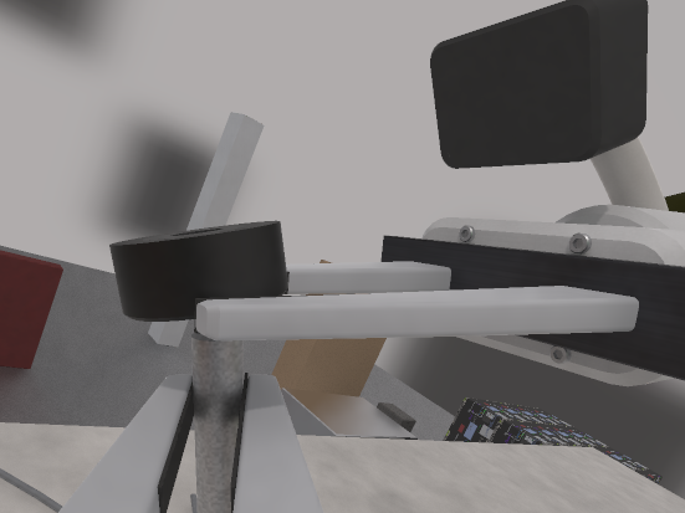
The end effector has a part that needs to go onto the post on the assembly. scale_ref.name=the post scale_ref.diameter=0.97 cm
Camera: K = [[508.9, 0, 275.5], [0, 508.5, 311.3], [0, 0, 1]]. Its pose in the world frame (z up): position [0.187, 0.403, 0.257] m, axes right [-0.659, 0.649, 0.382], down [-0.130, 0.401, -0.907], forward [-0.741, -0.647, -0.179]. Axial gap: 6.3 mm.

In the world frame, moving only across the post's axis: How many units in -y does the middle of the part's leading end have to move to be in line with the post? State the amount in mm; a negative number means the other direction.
-1.9
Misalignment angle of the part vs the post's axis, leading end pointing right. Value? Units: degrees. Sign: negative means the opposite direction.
7
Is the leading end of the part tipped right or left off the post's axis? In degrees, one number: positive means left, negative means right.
-7
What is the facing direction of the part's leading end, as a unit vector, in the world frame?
[-0.37, 0.33, -0.87]
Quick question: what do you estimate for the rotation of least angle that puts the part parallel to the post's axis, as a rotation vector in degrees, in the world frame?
[-5, -6, 0]
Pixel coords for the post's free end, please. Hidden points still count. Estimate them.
(217, 334)
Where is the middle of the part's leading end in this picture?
(207, 301)
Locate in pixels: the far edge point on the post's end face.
(216, 329)
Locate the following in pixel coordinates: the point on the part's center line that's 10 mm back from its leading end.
(199, 248)
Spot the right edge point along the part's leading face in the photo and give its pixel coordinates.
(288, 289)
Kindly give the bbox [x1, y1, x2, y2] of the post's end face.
[191, 329, 242, 341]
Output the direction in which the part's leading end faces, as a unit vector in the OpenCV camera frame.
[0.13, 0.97, 0.21]
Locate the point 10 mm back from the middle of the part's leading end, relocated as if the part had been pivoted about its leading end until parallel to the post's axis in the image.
(206, 248)
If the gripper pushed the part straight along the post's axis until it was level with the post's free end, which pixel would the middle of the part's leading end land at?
(208, 333)
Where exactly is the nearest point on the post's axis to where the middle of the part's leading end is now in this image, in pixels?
(216, 302)
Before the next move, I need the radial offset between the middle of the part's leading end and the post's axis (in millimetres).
2.1
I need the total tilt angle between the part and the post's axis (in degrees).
7
